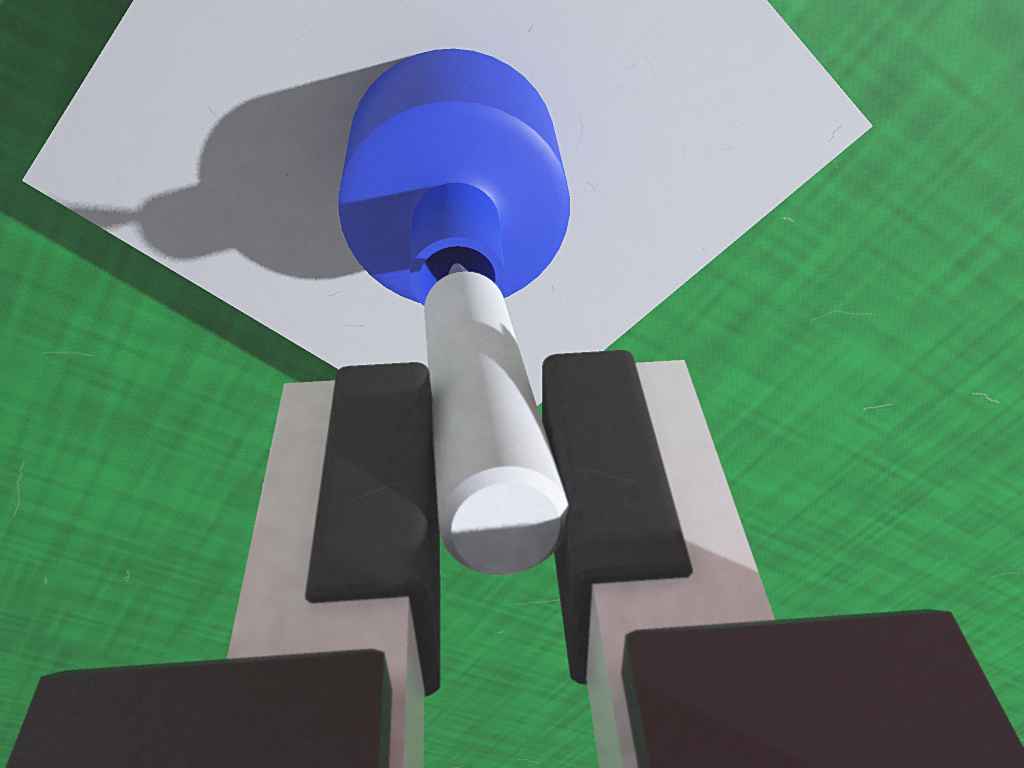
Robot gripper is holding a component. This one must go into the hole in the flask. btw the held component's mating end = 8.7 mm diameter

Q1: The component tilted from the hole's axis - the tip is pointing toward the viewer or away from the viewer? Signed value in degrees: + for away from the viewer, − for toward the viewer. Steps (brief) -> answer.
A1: If it were straight, the component would be seen about 33° from end-on
It's seen about 18° from end-on
Its rear end leans 33 - 18 = 15° toward the viewer, so its tip points away from the viewer
Answer: 15
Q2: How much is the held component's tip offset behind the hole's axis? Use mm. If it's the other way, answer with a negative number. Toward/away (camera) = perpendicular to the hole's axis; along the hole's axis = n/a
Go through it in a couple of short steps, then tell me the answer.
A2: Tip at (456, 268), hole at (457, 279)
Gap along the axis ≈ 3.3 mm
Pushed straight in, it lands at (456, 257)
Its miss has a component of 21.5 px toward the viewer
Scale that way ≈ 5.08 px/mm
Offset = 21.5 / 5.08 = 4.2 mm
Answer: -4.2
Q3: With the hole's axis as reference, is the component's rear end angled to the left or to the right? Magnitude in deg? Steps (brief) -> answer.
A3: Tip at (456, 268)
50 mm back along its center line: (483, 410)
If it were straight, that would be at (464, 498)
The difference has a component of 21.4 px to the right
At about 8.73 px/mm, that's 21.4 / 8.73 = 2.5 mm
Its rear end leans asin(2.5 / 50) = 3° that way, so its tip points to the left
Answer: 3° right
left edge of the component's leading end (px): (451, 268)
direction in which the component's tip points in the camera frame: [-0.12, -0.44, 0.89]
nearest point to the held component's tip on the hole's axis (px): (458, 290)
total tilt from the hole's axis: 15°
